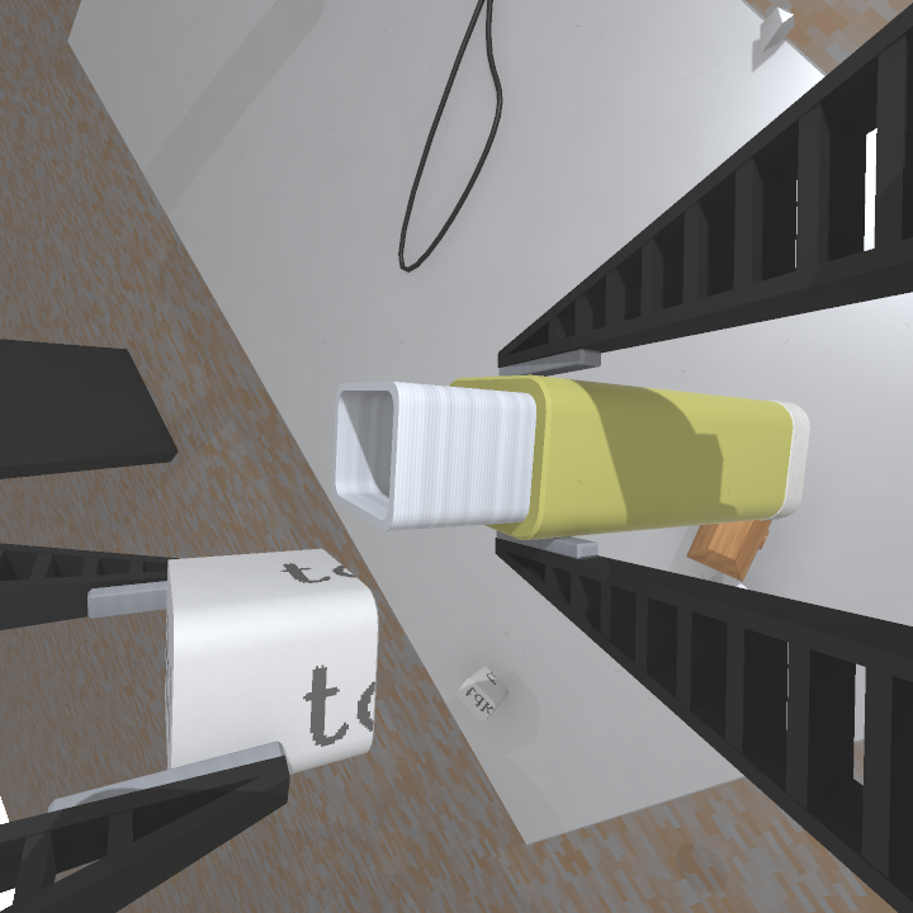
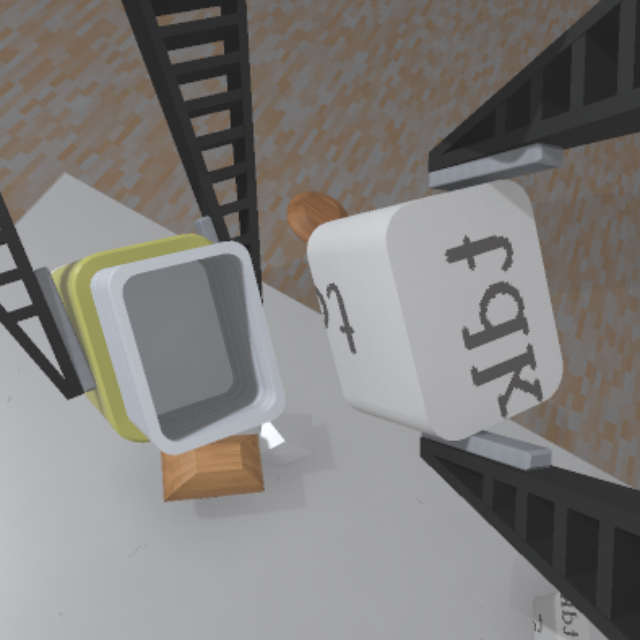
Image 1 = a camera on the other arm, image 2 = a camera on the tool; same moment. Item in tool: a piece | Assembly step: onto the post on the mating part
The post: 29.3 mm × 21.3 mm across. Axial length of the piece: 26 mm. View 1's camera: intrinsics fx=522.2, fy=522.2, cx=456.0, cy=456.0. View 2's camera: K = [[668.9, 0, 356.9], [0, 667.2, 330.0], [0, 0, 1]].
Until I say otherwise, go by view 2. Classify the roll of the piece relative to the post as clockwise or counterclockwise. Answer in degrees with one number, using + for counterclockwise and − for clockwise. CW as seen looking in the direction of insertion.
1
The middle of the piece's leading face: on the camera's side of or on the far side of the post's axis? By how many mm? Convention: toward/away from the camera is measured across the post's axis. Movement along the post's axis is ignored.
30.9 mm to the far side
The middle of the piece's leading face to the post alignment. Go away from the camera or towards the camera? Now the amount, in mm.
30.9 mm towards
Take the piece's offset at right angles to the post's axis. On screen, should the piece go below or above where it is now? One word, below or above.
below
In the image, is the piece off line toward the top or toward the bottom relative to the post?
Toward the top
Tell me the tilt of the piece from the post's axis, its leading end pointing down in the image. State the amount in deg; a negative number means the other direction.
0
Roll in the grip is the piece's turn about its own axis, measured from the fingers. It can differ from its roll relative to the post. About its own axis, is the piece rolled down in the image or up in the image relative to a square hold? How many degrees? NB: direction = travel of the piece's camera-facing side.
17° down
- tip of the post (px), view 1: [360, 449]
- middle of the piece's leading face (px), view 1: [341, 638]
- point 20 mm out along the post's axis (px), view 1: [225, 446]
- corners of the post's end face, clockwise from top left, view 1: [336, 383], [400, 380], [392, 535], [331, 498]
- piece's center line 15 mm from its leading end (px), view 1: [246, 653]
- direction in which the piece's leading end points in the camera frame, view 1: [0.86, 0.02, 0.50]
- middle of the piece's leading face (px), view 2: [388, 306]
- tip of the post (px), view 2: [203, 346]
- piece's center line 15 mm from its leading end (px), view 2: [438, 307]
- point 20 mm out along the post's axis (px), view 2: [247, 357]
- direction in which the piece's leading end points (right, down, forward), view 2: [-0.46, -0.05, 0.88]
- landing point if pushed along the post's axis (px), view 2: [385, 306]
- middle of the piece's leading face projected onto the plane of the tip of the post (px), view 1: [347, 636]
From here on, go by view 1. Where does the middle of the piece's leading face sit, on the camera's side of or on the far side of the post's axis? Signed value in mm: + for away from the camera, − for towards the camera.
11.1
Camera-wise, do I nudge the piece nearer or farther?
nearer
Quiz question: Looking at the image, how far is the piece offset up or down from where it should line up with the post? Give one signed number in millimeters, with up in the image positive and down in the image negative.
-30.5 mm
